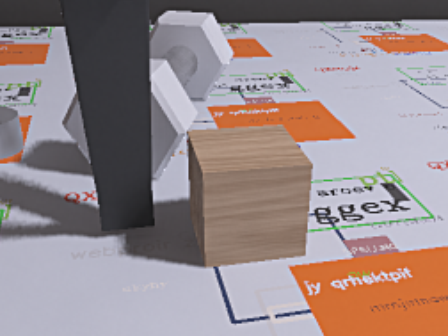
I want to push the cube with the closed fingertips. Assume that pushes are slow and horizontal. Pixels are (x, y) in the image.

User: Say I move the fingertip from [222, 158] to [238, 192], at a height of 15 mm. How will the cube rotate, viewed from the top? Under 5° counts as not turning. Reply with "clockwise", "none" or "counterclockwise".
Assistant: none
